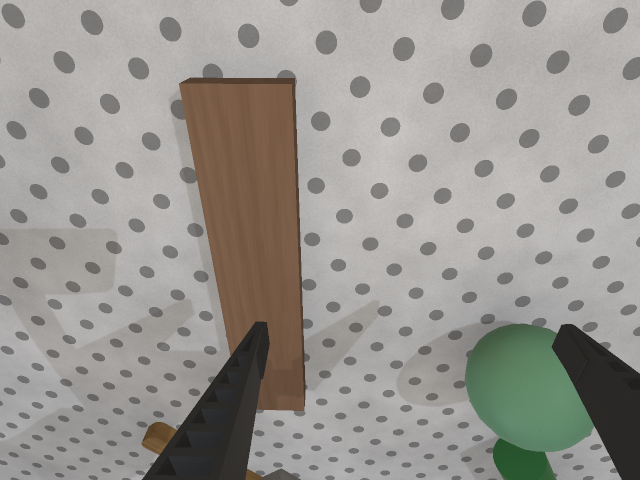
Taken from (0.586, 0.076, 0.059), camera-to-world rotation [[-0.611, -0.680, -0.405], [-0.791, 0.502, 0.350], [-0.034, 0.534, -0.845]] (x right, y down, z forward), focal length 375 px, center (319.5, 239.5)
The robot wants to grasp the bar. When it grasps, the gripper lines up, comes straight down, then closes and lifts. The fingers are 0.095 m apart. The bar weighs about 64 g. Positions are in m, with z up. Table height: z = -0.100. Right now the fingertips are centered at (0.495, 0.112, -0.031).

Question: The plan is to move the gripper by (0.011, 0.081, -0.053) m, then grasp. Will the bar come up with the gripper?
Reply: No.

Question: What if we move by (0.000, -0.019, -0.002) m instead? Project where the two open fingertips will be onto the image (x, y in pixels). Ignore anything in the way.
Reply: (312, 305) and (613, 307)

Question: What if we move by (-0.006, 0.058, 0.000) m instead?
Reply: (170, 401) and (410, 405)

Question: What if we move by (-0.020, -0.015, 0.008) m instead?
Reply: (340, 367) and (638, 371)

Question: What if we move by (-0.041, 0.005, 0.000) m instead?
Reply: (329, 398) and (581, 403)
